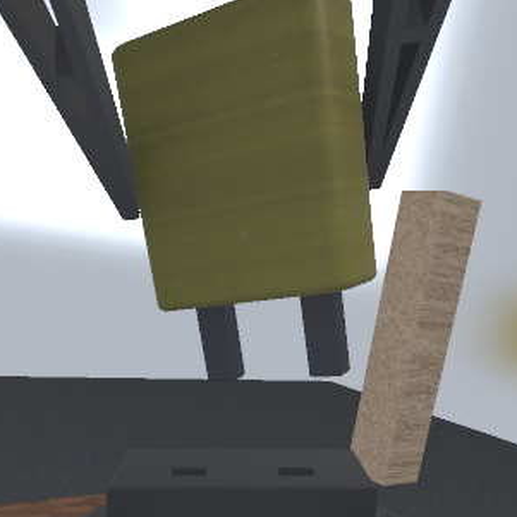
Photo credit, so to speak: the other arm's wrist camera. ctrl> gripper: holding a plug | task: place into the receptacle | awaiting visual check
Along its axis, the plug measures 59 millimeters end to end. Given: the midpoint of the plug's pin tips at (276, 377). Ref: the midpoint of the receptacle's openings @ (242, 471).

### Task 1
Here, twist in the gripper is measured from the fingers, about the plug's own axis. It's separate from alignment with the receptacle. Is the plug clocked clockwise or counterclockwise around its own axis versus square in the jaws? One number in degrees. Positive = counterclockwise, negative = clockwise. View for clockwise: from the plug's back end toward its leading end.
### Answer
-29

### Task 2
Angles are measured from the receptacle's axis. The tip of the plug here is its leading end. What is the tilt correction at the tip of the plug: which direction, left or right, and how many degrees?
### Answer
Left, 9°

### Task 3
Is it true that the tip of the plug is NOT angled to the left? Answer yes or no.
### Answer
yes

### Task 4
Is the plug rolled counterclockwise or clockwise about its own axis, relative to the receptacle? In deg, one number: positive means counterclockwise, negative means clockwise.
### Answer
-30

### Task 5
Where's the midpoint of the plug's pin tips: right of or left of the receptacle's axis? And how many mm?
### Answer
Right, 6.5 mm

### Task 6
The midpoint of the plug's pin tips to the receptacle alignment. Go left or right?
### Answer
Left

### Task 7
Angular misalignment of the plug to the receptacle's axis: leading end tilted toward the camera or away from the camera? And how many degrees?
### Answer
Away, 2 degrees

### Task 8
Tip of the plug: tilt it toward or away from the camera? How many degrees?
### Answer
Toward, 2°

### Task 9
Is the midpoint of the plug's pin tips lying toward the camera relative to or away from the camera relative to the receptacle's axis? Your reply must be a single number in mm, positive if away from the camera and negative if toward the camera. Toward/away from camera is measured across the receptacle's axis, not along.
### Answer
-3.3

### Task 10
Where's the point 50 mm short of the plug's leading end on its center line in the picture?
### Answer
(235, 88)

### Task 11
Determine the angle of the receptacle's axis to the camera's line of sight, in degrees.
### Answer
72 degrees

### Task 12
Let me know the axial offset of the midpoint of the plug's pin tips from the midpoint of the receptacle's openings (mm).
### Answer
20.0 mm

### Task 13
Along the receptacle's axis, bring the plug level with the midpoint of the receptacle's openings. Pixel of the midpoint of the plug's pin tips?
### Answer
(274, 477)

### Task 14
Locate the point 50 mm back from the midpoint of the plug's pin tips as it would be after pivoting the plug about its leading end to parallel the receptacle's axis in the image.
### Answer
(281, 85)
